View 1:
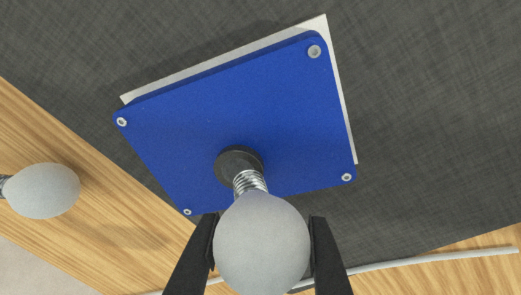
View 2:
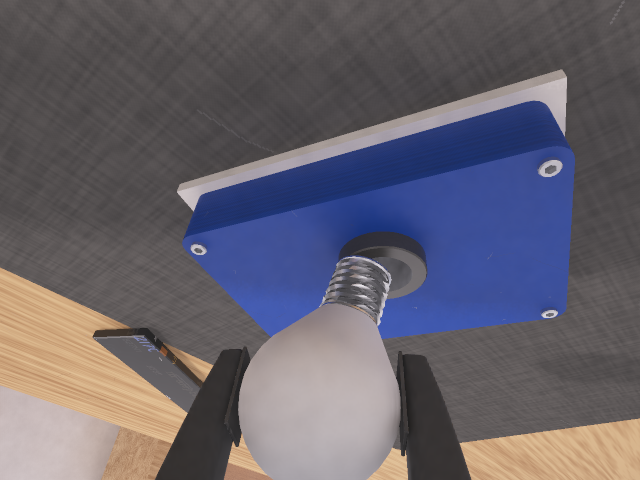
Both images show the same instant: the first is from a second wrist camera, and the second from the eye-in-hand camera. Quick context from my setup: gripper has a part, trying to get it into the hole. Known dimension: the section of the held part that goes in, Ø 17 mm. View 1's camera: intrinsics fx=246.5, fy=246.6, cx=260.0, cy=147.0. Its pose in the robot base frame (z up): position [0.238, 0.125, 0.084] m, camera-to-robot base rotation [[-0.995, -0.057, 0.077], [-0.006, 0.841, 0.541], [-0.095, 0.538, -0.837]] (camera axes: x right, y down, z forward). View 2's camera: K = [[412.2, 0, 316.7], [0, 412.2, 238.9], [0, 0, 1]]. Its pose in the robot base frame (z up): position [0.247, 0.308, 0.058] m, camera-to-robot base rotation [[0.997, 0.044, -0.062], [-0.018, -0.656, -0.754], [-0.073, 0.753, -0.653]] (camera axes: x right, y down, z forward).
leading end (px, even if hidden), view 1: [248, 181]
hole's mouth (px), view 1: [238, 172]
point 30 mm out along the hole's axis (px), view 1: [226, 215]
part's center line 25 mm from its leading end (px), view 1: [256, 216]
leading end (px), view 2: [364, 272]
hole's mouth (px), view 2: [382, 275]
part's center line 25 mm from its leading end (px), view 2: [337, 348]
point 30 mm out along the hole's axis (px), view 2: [385, 371]
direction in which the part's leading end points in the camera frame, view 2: [0.34, -0.74, 0.58]
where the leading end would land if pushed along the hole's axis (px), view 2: [364, 266]
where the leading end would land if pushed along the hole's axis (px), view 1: [248, 178]
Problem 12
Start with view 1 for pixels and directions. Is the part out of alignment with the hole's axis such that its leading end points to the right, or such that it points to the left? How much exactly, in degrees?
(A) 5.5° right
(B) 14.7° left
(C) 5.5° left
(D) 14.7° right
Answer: B
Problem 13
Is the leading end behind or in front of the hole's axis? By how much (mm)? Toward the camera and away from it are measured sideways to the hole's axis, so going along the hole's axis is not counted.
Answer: behind, 2.9 mm
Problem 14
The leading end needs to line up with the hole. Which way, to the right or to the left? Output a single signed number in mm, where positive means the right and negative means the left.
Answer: -6.4
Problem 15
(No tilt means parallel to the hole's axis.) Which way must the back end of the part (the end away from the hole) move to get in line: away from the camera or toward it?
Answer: Away from the camera
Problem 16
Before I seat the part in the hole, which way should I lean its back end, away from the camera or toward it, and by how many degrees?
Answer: Away from the camera, by 5.5 degrees.
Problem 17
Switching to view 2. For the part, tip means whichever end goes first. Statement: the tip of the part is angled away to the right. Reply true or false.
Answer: true
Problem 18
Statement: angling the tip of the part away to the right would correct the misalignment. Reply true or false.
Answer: false
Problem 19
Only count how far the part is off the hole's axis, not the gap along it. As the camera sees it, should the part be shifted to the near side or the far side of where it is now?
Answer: the far side
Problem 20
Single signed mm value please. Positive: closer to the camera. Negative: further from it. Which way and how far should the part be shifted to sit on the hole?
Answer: -4.7
